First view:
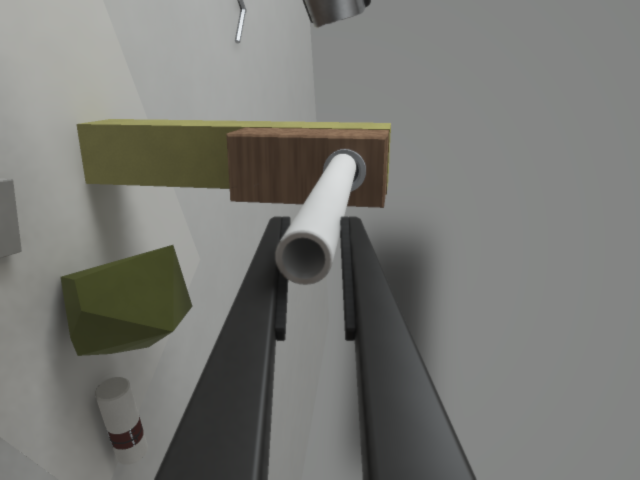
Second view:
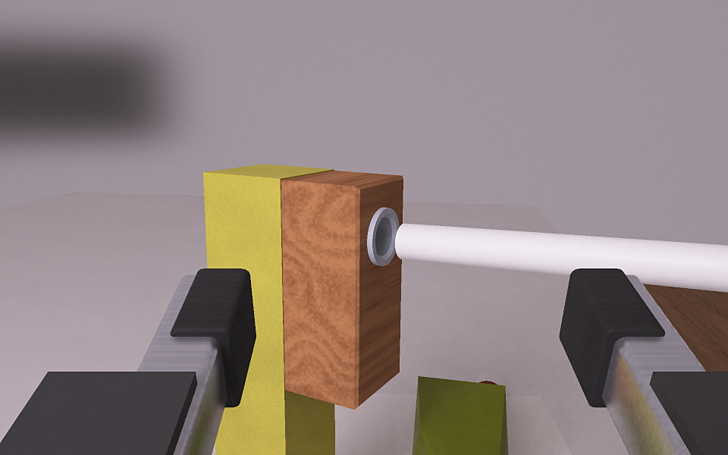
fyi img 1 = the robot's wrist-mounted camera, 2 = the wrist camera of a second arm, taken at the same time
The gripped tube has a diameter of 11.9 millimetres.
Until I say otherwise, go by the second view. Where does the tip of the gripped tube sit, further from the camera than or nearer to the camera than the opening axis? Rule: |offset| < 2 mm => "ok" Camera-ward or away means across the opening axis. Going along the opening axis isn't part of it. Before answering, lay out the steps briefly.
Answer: The second view: tip at (403, 241), opening at (386, 237)
The first view: tip at (342, 167), opening at (344, 171)
Let g be the gap along the axis, d the offset away from the second view's camera, and s the offset downward in the second view
s ≈ 0.7 mm
In the second view it looks 5.8 mm out along the axis: 0.89 g + 0.45 d = 5.8
In the first view it looks -1.3 mm out along the axis: 0.21 g + 0.94 d + 0.26 s = -1.3
Solving: g = 8.2 mm, d = -3.4 mm
So: nearer

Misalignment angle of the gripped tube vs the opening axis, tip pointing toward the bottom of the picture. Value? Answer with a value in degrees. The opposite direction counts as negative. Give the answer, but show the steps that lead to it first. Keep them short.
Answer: Tip at (403, 241)
50 mm back along its center line: (557, 254)
If it were straight, that would be at (558, 261)
The difference has a component of 6.9 px toward the top of the picture
At about 3.45 px/mm, that's 6.9 / 3.45 = 2.0 mm
Its back end leans asin(2.0 / 50) = 2° that way, so its tip points toward the bottom of the picture
So: 2

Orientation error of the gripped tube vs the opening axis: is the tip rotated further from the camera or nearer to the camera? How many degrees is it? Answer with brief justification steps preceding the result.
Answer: If it were straight, the gripped tube would be seen about 65° from end-on
It's seen about 63° from end-on
Its back end leans 65 - 63 = 2° nearer to the camera, so its tip points further from the camera
So: further, 2 degrees
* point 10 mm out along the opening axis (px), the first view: (341, 175)
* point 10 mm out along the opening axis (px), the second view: (413, 240)
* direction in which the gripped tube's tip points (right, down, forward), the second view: [-0.86, -0.06, 0.51]
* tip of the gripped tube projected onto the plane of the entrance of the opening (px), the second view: (381, 238)
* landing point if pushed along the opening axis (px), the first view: (344, 164)
